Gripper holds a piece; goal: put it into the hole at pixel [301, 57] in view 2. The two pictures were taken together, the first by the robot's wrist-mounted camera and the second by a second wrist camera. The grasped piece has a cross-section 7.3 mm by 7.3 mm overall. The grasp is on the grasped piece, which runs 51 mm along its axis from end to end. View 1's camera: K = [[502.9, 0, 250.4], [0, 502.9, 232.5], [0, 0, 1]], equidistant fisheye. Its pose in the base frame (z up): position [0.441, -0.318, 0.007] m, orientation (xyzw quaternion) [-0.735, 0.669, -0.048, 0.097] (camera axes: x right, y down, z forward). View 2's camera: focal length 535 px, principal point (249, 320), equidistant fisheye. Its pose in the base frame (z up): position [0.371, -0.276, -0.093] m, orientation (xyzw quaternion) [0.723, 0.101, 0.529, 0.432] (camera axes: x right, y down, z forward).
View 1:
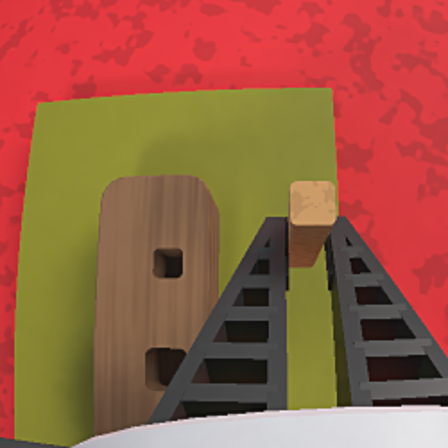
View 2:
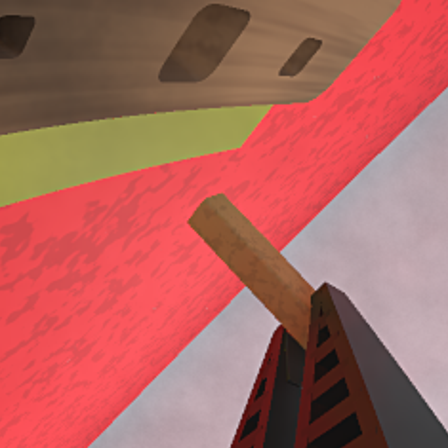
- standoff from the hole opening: 2 mm
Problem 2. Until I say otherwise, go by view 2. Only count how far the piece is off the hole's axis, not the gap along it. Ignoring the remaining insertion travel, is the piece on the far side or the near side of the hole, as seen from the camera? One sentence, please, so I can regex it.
It is on the far side.
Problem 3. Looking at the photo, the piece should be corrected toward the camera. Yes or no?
Yes
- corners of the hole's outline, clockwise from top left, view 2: (306, 36), (325, 41), (296, 76), (275, 75)
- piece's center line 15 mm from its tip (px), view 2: (256, 262)
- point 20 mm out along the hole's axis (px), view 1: (149, 250)
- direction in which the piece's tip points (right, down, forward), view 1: [0.06, 0.20, 0.98]
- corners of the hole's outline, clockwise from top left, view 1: (153, 247), (183, 247), (182, 278), (152, 278)
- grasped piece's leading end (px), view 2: (204, 207)
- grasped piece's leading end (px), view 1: (300, 253)
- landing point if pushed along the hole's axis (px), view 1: (300, 255)
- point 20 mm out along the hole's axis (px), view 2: (389, 138)
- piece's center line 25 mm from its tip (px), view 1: (305, 234)
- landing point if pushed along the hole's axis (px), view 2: (197, 199)
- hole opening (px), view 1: (167, 263)
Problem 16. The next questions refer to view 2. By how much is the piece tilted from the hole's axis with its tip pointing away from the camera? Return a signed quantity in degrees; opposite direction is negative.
0.2
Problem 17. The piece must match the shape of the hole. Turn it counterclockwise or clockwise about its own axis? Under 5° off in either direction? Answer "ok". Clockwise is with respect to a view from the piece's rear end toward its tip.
ok
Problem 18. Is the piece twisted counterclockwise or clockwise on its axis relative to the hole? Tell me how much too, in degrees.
0.0°
